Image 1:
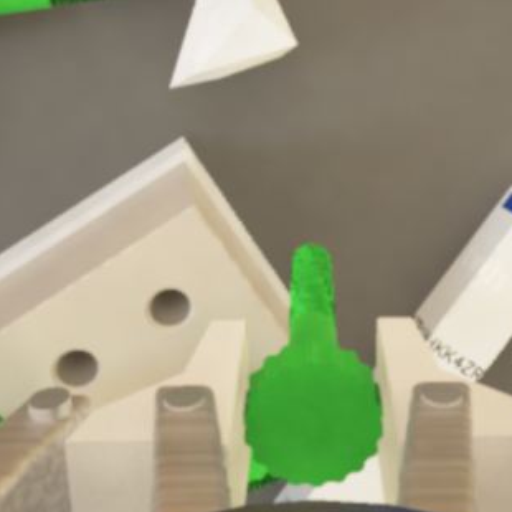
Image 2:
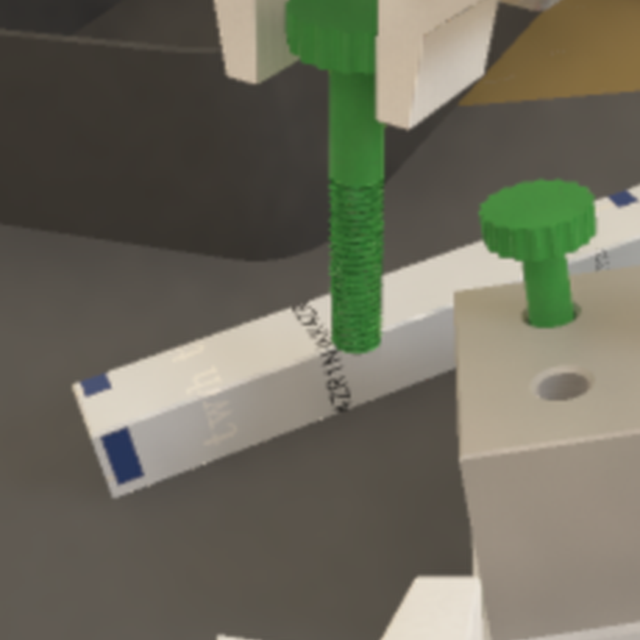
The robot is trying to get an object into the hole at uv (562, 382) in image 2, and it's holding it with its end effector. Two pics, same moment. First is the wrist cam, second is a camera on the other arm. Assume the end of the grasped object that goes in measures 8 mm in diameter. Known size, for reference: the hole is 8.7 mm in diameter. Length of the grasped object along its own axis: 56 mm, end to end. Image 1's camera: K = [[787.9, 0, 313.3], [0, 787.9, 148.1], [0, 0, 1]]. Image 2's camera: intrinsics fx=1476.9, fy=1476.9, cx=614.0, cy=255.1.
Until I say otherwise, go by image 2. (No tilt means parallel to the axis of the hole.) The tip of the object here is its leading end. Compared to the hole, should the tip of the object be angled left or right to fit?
Right.

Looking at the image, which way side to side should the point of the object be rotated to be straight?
Right

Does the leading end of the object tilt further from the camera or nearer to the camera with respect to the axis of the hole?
further
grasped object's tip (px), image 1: [311, 261]
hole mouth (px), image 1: [170, 309]
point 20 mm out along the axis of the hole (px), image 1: [174, 356]
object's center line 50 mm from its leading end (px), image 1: [313, 401]
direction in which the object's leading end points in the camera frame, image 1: [-0.01, -0.26, 0.97]
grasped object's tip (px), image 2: [356, 340]
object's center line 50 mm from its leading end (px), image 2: [357, 44]
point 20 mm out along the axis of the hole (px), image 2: [547, 271]
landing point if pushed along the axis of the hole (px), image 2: [368, 399]
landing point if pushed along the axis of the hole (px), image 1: [300, 242]

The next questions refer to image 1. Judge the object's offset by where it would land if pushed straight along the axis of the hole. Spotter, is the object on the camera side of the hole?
Yes
